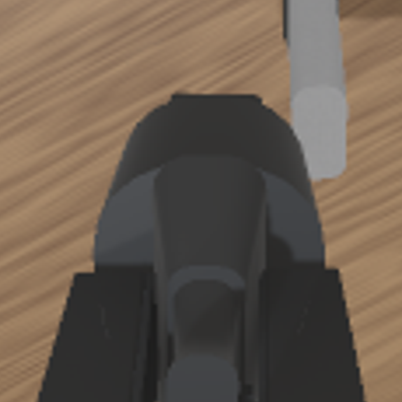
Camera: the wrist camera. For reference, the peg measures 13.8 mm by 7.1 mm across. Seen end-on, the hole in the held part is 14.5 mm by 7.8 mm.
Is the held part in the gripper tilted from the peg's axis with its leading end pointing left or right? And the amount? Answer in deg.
0°
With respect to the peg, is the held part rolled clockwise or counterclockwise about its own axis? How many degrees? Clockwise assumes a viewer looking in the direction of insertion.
Clockwise, 2°
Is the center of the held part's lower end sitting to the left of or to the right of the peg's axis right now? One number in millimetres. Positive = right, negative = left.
-13.5
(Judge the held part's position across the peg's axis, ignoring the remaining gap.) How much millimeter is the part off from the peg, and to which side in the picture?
13.5 mm to the left
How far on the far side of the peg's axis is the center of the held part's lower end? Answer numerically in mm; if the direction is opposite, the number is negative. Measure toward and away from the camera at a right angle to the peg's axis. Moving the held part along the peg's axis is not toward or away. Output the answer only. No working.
-0.3
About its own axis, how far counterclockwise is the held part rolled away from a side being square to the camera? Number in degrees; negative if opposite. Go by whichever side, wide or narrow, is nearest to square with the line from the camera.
2
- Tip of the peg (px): (319, 133)
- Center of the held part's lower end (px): (215, 156)
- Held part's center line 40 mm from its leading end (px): (206, 343)
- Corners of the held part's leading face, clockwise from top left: (170, 92), (261, 93), (258, 217), (170, 216)
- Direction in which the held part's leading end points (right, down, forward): [0.01, -0.48, 0.88]
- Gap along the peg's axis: 6.3 mm
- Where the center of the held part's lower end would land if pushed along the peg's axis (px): (216, 132)
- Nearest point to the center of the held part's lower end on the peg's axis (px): (321, 157)
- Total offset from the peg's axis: 13.5 mm
